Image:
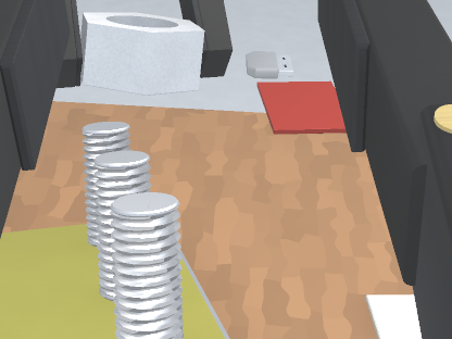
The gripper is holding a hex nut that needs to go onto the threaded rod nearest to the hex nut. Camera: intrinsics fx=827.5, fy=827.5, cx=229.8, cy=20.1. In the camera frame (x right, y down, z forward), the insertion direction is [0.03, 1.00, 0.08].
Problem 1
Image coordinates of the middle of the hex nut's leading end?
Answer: x=137, y=80

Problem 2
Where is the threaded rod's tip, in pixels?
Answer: x=144, y=201

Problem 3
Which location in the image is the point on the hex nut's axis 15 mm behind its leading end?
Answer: x=141, y=37

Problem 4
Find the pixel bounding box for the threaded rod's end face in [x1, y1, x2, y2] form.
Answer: [112, 192, 176, 211]

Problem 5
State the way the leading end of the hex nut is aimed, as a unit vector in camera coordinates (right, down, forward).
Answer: [-0.11, 0.99, 0.13]

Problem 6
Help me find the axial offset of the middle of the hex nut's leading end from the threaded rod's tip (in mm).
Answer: 40.7

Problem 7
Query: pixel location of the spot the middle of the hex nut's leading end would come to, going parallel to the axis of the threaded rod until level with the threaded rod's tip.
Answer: x=141, y=196

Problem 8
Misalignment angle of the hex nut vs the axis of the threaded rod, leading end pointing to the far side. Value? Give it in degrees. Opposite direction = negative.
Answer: 4

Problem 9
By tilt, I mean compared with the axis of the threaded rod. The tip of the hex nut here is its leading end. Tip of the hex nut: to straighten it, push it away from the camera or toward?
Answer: Toward

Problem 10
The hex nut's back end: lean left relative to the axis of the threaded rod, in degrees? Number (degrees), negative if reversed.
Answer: -7

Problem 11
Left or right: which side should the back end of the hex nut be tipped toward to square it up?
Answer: Left

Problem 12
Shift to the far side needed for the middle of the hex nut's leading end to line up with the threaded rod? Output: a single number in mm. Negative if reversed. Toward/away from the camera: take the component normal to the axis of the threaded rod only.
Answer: -6.0

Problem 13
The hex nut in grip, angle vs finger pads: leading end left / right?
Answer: Left
